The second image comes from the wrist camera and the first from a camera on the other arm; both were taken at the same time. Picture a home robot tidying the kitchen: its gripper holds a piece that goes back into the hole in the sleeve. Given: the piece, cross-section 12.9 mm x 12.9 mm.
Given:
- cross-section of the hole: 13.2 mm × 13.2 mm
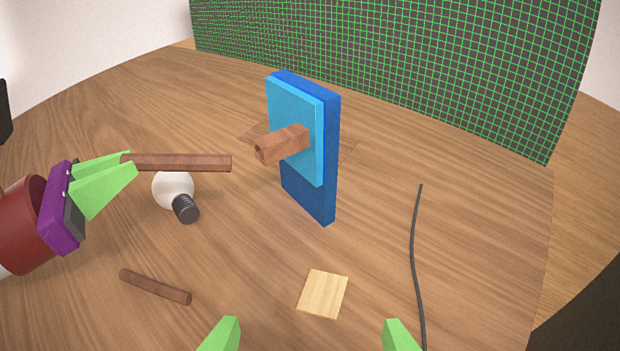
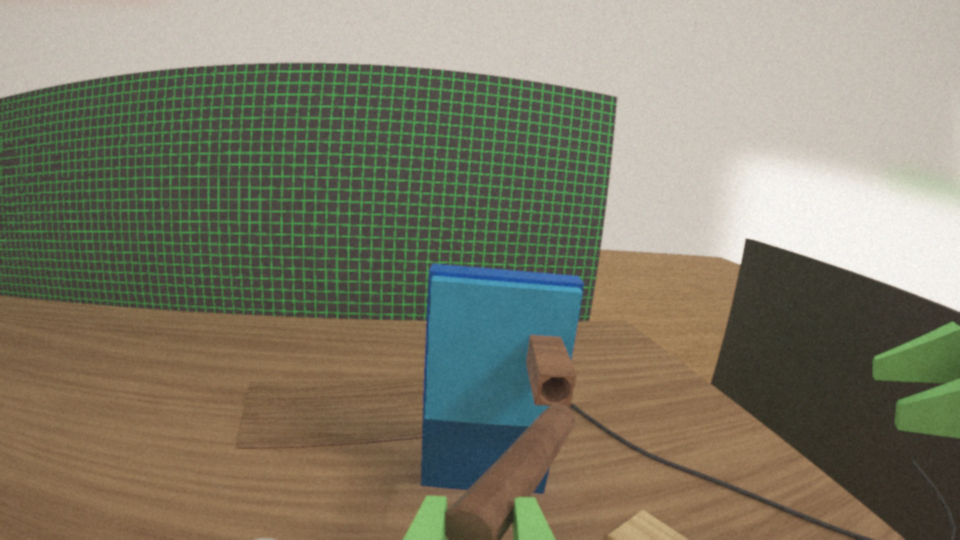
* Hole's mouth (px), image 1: (259,153)
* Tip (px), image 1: (231,163)
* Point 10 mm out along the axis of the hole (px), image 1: (247,158)
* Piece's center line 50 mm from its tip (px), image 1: (167,162)
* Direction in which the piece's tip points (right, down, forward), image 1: [0.95, 0.01, 0.30]
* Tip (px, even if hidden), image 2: (558,418)
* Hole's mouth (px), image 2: (555,390)
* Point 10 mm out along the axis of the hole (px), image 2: (559,402)
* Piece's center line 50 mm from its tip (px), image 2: (521,467)
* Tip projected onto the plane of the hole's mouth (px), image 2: (550,390)
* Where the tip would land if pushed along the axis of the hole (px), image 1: (257,152)

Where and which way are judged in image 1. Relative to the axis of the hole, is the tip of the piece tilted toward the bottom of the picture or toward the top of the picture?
Down

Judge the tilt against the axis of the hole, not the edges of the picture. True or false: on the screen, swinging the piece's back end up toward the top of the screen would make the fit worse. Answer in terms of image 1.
True

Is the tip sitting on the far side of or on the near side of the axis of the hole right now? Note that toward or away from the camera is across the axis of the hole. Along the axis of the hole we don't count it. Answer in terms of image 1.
Far side

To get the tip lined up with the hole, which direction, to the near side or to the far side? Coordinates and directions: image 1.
Near side

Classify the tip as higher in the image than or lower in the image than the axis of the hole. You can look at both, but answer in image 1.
Higher

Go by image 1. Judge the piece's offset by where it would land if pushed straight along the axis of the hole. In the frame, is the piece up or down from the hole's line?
It's up from the line in the frame.

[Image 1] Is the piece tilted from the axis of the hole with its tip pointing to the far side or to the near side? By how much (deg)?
Near side, 12°

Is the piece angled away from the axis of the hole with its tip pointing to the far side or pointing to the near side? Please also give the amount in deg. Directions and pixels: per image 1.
Near side, 12°

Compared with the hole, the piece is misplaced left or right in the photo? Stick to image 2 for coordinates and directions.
Left
